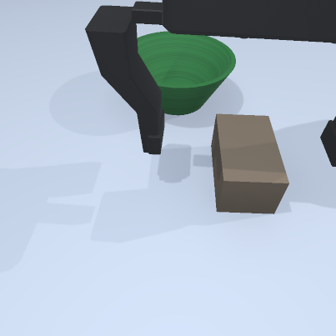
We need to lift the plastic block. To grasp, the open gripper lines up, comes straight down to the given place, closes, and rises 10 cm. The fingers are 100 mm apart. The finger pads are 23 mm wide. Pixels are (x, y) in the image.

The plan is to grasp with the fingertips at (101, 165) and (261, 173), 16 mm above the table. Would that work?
No
